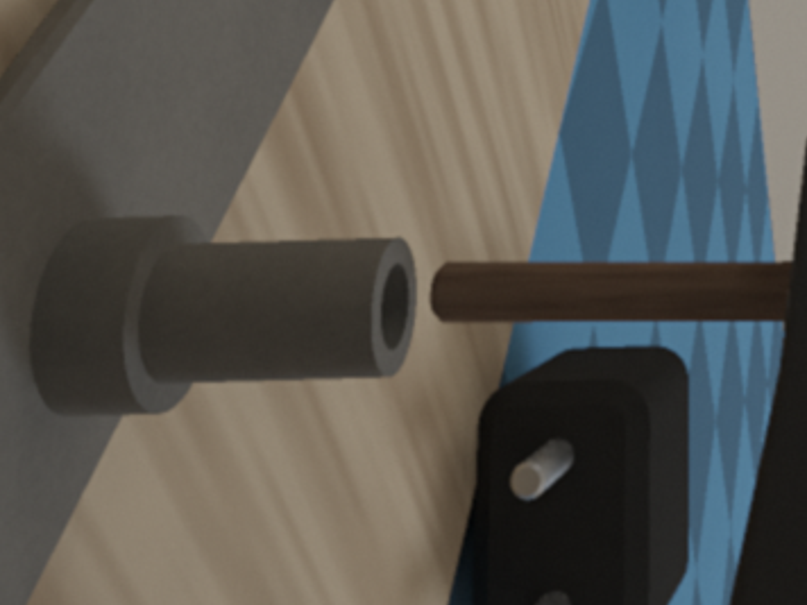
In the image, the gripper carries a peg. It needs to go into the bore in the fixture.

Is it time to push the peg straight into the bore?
Not yet. Move the peg 1.0 mm toward the bottom of the picture and 8.6 mm nearer to the camera. Then push it straight in.
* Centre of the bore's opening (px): (395, 306)
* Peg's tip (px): (435, 291)
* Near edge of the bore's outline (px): (380, 306)
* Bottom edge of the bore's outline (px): (392, 350)
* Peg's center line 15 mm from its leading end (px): (629, 291)
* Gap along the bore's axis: 0.2 mm
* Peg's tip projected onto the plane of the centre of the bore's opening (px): (433, 291)
